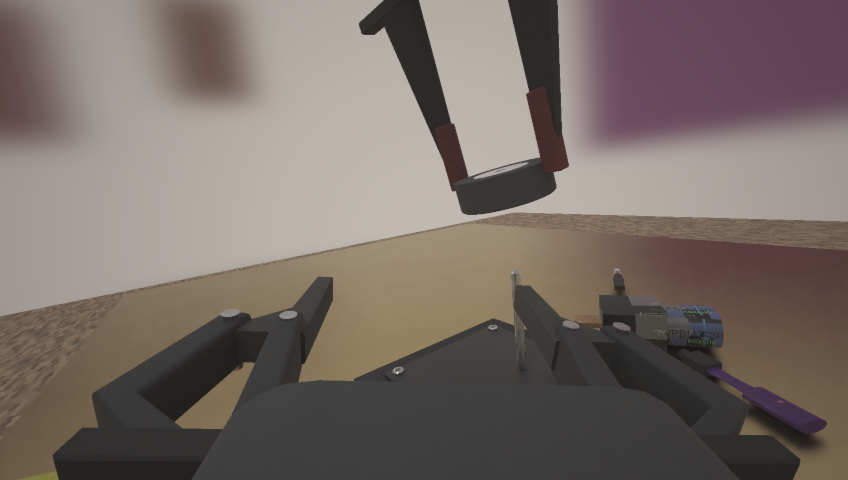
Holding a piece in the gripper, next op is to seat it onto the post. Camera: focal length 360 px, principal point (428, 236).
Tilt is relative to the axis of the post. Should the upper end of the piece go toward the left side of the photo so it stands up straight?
No

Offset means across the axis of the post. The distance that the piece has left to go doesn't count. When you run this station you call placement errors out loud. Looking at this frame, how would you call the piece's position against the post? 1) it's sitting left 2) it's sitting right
1

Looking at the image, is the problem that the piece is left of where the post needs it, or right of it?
It's left of it.

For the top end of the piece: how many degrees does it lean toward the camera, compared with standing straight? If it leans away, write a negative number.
+4.9°

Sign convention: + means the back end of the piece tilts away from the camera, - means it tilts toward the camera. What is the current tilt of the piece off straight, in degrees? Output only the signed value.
-4.9

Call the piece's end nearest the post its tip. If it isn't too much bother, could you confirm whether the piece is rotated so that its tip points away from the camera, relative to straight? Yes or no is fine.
Yes
